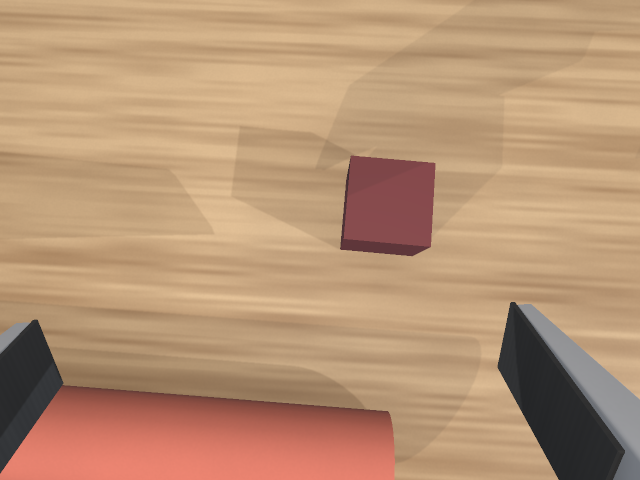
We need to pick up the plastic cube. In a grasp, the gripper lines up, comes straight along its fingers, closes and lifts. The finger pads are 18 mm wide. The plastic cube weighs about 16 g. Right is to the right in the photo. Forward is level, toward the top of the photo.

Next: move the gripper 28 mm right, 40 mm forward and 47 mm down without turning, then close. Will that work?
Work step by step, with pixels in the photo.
Open fingertips: (233, 212) and (520, 202)
Their height above the table: 11 mm
Way in: clear.
The fingers overlap it by 22 mm from their tips.
Width at the pads: 27 mm
Once gripped, the pads press on it head-on.
Weight: about 16 g
Center of mass: (384, 209)
The pads can hold that.
Answer: Yes.
